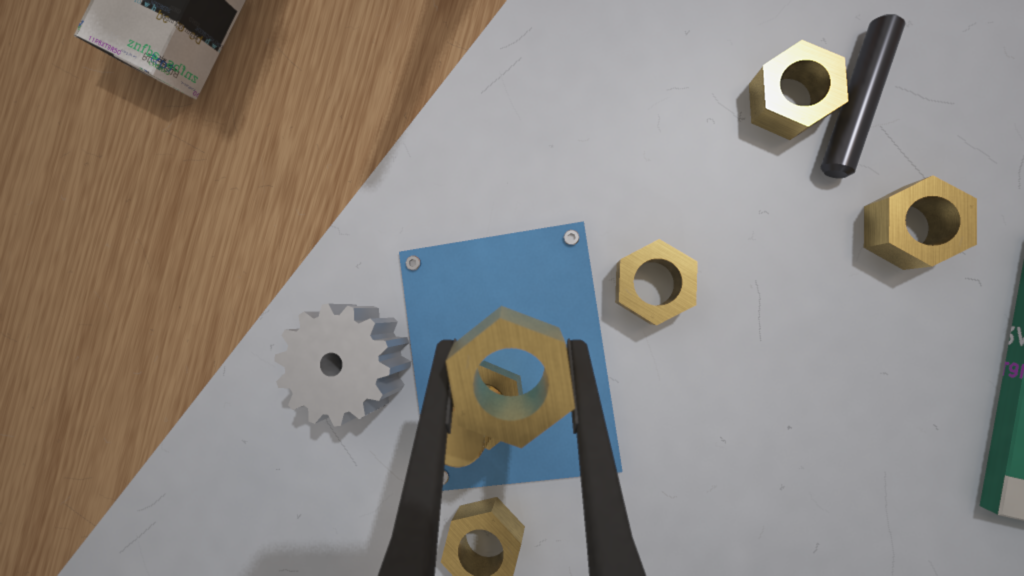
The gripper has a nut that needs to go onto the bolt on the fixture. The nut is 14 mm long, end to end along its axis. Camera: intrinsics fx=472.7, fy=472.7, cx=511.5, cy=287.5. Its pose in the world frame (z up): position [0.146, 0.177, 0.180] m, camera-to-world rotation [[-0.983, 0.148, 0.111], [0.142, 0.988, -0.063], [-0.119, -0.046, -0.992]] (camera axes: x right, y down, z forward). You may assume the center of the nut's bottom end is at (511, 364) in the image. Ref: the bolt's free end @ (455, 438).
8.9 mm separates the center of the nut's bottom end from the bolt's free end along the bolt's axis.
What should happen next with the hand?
Swing the nut's back end 7° left and 12° toward the top of the picture, pivoting on its leading end. Move the nut 15.7 mm left and 20.5 mm toward the bottom of the picture. Then slide it straight on.
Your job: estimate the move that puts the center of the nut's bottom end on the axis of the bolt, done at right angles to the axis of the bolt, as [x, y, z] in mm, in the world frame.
[18.5, 18.0, 0.0]
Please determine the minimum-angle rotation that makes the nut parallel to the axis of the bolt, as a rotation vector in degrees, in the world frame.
[13, 5, 0]
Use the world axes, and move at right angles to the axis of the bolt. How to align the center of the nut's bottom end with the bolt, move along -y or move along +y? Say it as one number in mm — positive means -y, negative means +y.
-18.0
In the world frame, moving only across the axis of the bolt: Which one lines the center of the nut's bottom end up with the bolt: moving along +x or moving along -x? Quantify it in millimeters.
18.5 mm +x
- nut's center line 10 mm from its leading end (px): (511, 378)
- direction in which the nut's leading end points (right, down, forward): [0.00, -0.16, 0.99]
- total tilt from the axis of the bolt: 14°
